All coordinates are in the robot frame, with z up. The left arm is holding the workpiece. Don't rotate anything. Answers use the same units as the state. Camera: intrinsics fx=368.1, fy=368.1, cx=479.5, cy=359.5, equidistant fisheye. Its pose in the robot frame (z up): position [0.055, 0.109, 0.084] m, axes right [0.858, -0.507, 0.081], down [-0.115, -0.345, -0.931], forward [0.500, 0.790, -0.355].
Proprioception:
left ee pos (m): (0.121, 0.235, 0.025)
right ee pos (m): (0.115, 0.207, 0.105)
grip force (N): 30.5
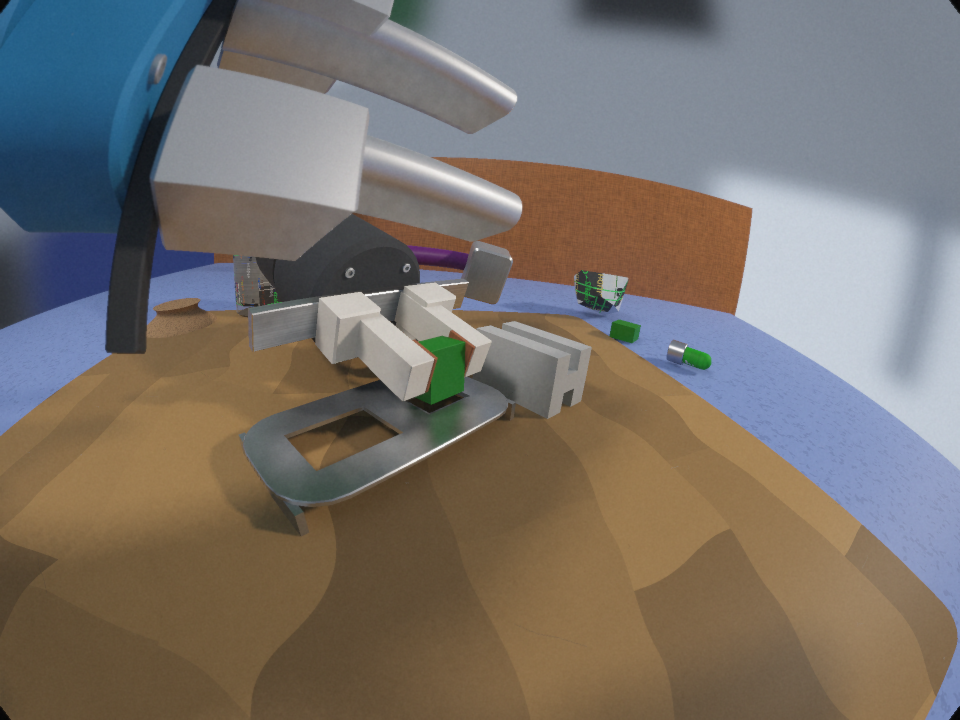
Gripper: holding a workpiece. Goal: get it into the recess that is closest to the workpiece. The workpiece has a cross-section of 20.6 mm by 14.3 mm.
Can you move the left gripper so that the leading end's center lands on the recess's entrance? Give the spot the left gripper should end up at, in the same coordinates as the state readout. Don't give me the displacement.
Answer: (0.121, 0.236, 0.023)
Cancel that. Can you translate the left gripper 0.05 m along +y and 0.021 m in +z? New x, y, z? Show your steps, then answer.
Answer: Now at (0.121, 0.235, 0.025)
Move by (0.000, 0.050, 0.021)
x: 0.121 + 0.000 = 0.121
y: 0.235 + 0.050 = 0.285
z: 0.025 + 0.021 = 0.046
Final answer: (0.121, 0.285, 0.046)
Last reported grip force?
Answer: 30.5 N
